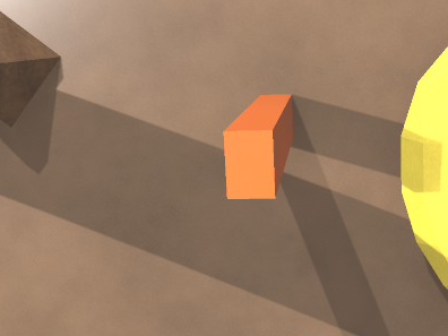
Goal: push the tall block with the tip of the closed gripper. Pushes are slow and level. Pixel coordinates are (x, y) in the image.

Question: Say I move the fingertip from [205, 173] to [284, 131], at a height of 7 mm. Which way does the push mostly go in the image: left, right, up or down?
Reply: right

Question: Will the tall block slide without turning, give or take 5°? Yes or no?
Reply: No
